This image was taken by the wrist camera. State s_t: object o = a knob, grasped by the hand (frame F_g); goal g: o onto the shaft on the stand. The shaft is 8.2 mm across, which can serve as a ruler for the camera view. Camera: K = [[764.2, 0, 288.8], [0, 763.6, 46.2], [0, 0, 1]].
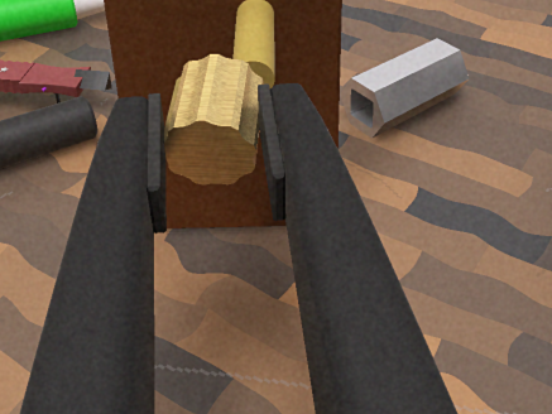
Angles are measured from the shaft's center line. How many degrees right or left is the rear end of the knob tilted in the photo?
4° left.
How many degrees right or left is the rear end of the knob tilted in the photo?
4° left.
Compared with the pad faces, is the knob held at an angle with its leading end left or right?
right
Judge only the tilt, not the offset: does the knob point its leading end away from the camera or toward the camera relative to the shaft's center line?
toward
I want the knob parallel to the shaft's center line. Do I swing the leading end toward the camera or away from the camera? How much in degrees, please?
away, 11°
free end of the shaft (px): [252, 79]
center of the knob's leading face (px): [221, 86]
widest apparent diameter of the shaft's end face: 43 px
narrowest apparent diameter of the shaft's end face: 36 px
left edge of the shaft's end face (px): [231, 78]
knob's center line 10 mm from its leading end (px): [213, 125]
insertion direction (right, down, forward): [-0.02, -0.51, 0.86]
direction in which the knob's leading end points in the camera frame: [0.06, -0.65, 0.76]
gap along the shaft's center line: 3 mm
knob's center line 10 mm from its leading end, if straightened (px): [217, 118]
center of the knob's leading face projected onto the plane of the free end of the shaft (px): [221, 78]
